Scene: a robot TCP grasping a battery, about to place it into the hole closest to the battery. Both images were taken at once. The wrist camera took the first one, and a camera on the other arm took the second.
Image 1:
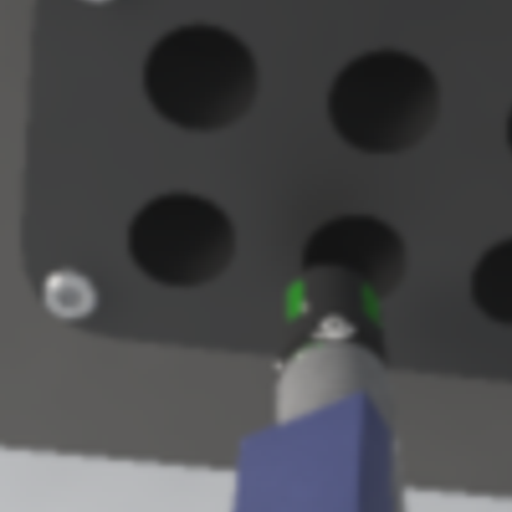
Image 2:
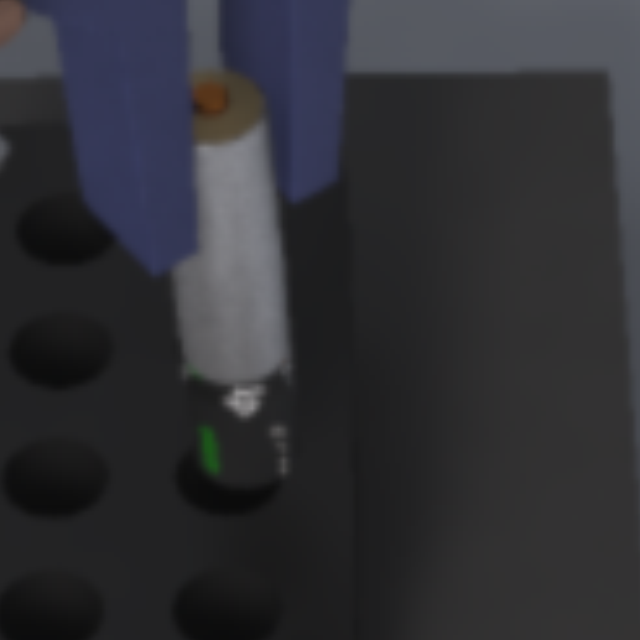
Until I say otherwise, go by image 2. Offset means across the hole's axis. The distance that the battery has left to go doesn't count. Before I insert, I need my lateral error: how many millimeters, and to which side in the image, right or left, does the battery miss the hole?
2.1 mm, right
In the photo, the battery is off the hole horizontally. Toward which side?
The right side
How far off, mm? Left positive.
-2.1 mm
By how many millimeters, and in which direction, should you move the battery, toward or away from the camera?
2.8 mm away from the camera
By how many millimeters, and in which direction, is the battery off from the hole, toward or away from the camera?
2.8 mm toward the camera
